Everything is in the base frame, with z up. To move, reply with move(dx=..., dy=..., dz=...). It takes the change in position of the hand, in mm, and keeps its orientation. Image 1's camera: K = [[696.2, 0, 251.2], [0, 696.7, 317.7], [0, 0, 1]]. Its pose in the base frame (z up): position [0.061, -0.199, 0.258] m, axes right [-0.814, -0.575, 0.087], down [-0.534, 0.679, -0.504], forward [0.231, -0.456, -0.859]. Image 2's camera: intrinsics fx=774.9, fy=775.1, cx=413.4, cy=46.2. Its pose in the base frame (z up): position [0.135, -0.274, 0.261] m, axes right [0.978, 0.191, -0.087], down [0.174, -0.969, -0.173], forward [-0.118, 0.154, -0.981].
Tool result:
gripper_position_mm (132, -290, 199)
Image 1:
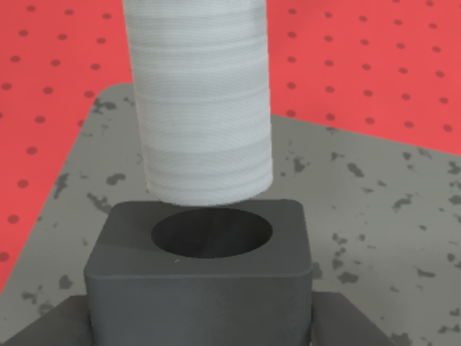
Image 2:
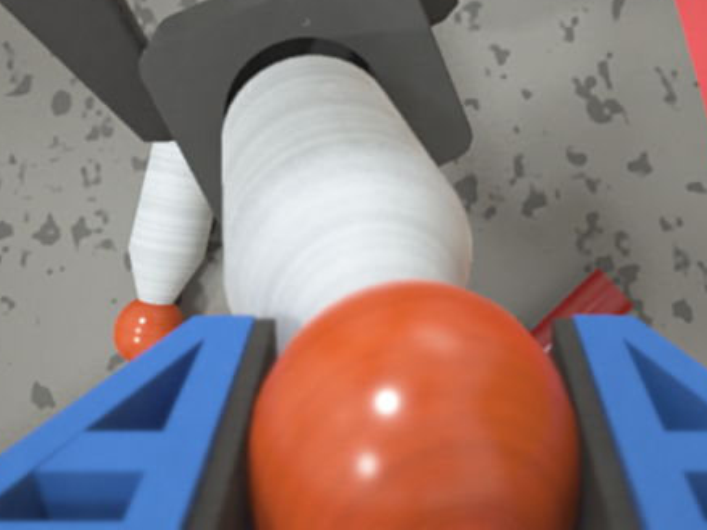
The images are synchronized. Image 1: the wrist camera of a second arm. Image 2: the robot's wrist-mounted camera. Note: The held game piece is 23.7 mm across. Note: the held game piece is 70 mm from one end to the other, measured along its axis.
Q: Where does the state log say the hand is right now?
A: (132, -290, 199)
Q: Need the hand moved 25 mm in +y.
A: move(dx=0, dy=25, dz=0)
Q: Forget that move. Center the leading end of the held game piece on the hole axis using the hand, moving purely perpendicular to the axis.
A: move(dx=0, dy=0, dz=0)
